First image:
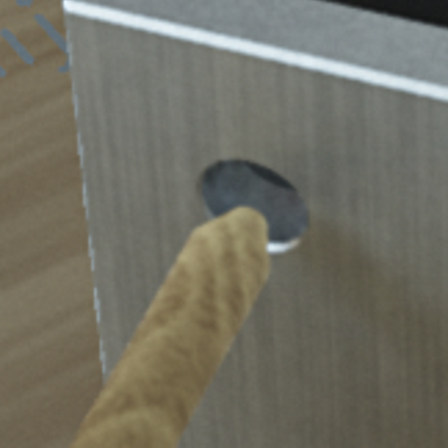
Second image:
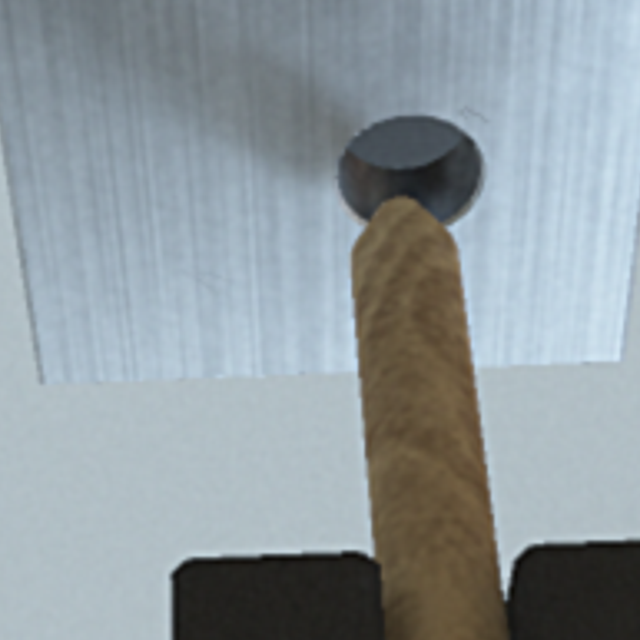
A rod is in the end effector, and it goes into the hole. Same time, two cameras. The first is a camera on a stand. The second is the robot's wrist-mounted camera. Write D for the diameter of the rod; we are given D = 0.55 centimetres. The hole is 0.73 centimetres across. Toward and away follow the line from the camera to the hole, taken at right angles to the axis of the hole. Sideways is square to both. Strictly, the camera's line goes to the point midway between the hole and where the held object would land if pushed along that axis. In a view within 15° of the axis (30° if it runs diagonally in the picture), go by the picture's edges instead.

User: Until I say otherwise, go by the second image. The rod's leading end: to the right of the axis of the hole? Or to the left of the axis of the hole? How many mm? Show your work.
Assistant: Tip at (399, 215), hole at (409, 177)
Gap along the axis ≈ 2.0 mm
Pushed straight in, it lands at (396, 189)
Its miss has a component of 13.6 px to the left
Scale that way ≈ 19.59 px/mm
Offset = 13.6 / 19.59 = 0.7 mm
Answer: left, 0.7 mm
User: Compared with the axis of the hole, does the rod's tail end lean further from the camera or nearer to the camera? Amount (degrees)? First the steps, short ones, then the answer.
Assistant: If it were straight, the rod would be seen about 39° from end-on
It's seen about 40° from end-on
Its tail end leans 40 - 39 = 1° further from the camera, so its tip points nearer to the camera
Answer: further, 1°
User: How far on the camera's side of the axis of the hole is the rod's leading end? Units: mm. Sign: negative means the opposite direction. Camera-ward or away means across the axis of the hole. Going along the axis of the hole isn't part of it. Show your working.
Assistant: The second image: tip at (399, 215), hole at (409, 177)
The first image: tip at (249, 221), hole at (252, 205)
Let g be the gap along the axis, d the offset away from the second image's camera, and s the offset to the right in the second image
s ≈ -0.7 mm
In the second image it looks 1.8 mm out along the axis: 0.62 g + 0.78 d = 1.8
In the first image it looks 1.0 mm out along the axis: 0.77 g - 0.57 d + 0.3 s = 1.0
Solving: g = 2.1 mm, d = 0.7 mm
Answer: -0.7
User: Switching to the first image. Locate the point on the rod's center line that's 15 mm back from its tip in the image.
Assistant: (153, 391)
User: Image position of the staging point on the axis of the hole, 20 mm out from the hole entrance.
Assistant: (126, 435)
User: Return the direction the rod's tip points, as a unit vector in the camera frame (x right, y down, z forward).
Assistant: [0.34, -0.54, 0.77]
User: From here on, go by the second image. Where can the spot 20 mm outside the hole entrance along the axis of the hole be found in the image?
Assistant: (439, 458)
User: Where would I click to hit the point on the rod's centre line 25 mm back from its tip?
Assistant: (439, 591)
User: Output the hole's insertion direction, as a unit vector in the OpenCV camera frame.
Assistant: [-0.05, -0.77, 0.63]
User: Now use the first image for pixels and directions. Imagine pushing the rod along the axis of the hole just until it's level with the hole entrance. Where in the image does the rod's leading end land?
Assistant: (261, 199)
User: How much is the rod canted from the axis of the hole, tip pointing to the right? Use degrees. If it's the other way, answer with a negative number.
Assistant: 0
